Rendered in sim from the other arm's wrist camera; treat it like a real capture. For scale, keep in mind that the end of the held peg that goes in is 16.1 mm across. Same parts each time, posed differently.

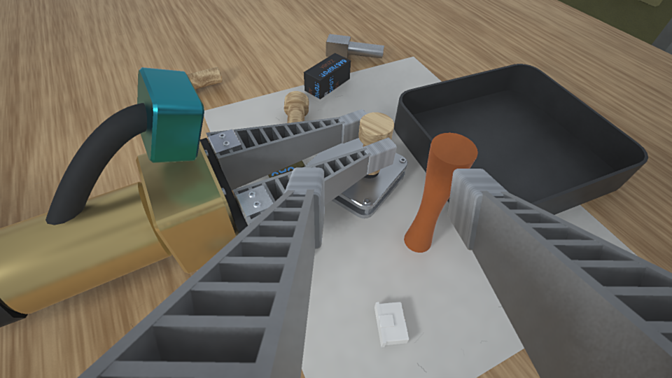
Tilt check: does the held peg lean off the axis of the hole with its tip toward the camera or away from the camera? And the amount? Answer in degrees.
0°
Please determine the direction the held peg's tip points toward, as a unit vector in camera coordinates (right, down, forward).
[-0.02, 0.63, 0.78]

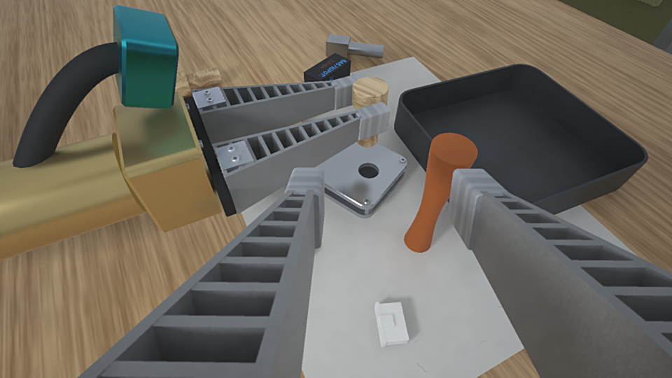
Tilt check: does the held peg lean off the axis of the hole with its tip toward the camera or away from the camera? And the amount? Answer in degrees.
3° toward
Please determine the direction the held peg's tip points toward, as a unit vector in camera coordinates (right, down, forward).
[0.01, 0.68, 0.73]
